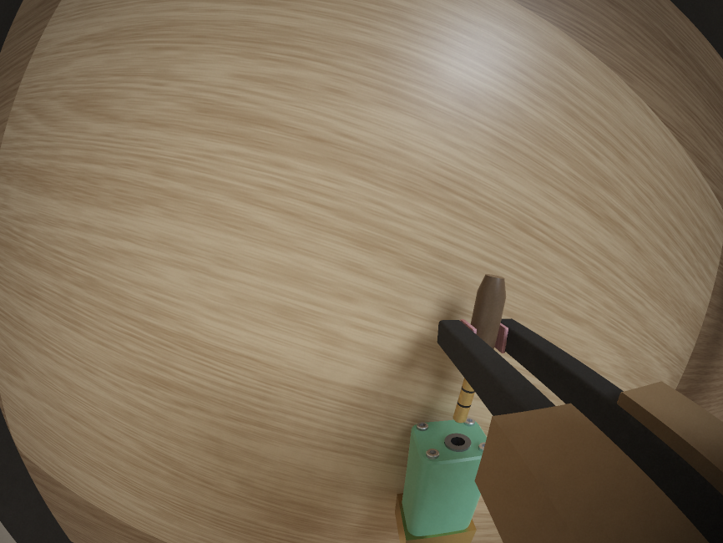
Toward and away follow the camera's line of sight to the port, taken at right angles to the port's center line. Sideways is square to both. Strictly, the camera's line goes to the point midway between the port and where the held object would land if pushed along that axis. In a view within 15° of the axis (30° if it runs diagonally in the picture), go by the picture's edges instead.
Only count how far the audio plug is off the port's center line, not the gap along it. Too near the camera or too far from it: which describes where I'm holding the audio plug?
Too far from it.
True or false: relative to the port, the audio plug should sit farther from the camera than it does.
False
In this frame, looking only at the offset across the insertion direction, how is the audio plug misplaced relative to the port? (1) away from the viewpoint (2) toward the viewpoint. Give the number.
1
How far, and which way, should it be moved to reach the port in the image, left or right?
1 mm right
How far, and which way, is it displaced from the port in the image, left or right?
1 mm left
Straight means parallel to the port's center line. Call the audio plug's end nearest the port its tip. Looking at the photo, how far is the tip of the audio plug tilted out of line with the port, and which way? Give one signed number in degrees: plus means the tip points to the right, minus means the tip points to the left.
-6.3°
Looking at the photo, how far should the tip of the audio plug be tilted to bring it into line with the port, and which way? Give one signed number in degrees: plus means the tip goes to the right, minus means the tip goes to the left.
6.3°
